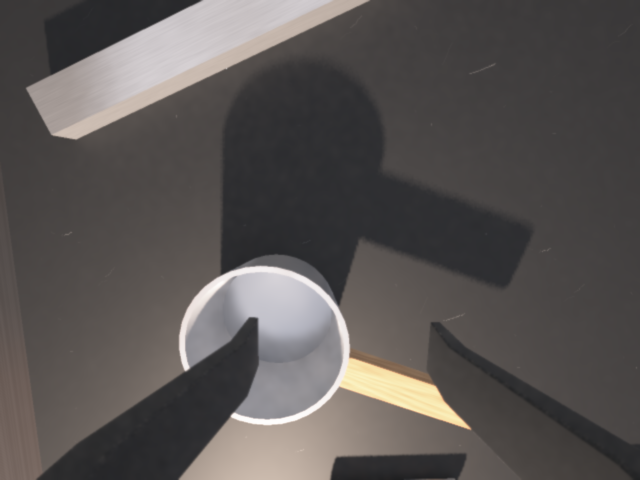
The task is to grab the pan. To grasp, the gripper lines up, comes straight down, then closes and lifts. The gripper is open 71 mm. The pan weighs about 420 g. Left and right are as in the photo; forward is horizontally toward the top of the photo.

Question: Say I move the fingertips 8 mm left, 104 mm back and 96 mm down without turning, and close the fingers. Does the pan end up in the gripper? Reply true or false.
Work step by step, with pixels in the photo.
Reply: Open fingertips: (278, 406) and (370, 409)
Their height above the table: 34 mm
Way in: a finger hits the pan at (271, 420).
Answer: false

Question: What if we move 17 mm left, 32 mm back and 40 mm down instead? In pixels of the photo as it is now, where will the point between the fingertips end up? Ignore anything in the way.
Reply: (308, 362)

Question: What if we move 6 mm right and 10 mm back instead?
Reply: (356, 365)

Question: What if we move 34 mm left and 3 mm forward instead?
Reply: (262, 338)

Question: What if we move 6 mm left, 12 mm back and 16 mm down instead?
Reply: (327, 350)

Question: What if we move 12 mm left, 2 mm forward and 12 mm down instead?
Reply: (314, 326)

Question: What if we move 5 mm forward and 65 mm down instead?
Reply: (337, 284)
